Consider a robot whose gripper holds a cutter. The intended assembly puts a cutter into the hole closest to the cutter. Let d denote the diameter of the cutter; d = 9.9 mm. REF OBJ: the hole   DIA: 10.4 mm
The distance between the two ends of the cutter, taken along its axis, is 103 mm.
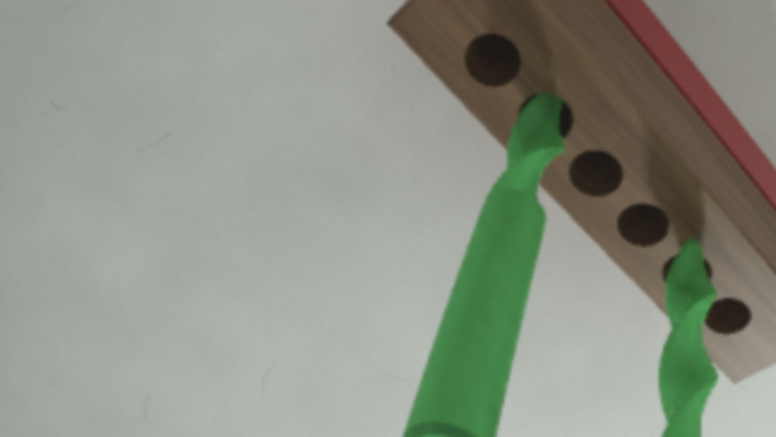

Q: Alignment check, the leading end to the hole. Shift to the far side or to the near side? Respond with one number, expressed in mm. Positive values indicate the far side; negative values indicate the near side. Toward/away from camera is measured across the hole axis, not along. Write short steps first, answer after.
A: Leading end at [692, 259], hole at [687, 272]
Gap along the axis ≈ 0.7 mm
Pushed straight in, it lands at [692, 257]
Its miss has a component of 15.4 px to the near side
Scale that way ≈ 3.94 px/mm
Offset = 15.4 / 3.94 = 3.9 mm
Answer: 3.9

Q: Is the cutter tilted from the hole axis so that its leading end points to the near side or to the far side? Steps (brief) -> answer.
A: Leading end at [692, 259]
30 mm back along its center line: [689, 350]
If it were straight, that would be at [693, 364]
The difference has a component of 14.0 px to the near side
At about 4.24 px/mm, that's 14.0 / 4.24 = 3.3 mm
Its back end leans asin(3.3 / 30) = 6° that way, so its leading end points to the far side
Answer: far side

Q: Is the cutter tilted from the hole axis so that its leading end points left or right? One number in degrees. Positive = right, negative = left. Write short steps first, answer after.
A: Leading end at [692, 259]
30 mm back along its center line: [689, 350]
If it were straight, that would be at [693, 364]
The difference has a component of 4.1 px left
At about 5.9 px/mm, that's 4.1 / 5.9 = 0.7 mm
Its back end leans asin(0.7 / 30) = 1° that way, so its leading end points right
Answer: 1

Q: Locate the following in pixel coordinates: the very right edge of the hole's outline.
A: [712, 272]

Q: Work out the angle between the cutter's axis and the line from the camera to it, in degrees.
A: 31°

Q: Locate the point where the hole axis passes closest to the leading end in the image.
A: [687, 275]
